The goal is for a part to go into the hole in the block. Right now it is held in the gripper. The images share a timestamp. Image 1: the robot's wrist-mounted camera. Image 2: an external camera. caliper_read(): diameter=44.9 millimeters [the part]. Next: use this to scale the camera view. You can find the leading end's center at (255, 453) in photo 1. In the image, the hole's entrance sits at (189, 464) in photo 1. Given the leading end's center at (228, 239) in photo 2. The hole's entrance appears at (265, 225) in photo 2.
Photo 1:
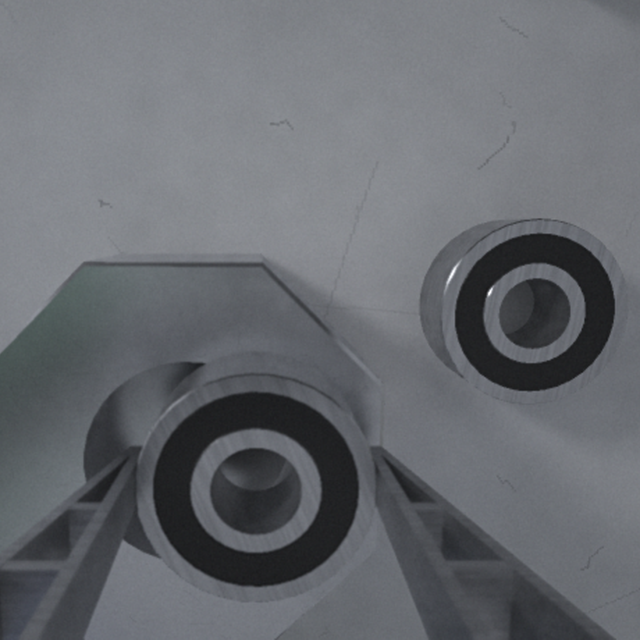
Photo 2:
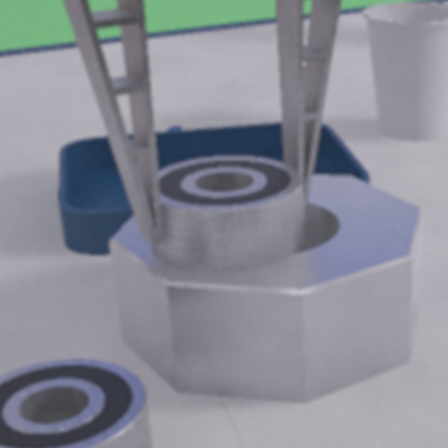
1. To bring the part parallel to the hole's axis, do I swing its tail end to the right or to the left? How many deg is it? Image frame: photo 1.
0 degrees
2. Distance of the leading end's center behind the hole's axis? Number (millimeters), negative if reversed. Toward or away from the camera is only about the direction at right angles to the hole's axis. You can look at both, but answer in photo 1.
-4.8
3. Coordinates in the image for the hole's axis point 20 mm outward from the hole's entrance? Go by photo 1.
(176, 510)
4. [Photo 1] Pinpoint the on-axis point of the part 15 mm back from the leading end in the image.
(255, 484)
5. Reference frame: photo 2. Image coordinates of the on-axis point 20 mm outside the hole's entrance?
(262, 162)
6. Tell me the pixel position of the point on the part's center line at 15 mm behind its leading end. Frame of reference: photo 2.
(224, 191)
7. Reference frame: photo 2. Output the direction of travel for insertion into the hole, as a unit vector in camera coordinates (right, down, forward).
[0.01, 0.89, 0.46]
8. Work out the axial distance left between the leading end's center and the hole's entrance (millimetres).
0.2 mm
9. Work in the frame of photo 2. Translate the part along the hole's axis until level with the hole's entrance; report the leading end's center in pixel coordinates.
(228, 240)
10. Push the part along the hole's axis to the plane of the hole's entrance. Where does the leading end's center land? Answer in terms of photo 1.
(255, 452)
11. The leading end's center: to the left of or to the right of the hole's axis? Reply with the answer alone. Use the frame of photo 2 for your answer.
left
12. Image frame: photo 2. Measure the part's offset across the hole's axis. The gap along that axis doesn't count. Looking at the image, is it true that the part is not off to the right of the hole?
Yes
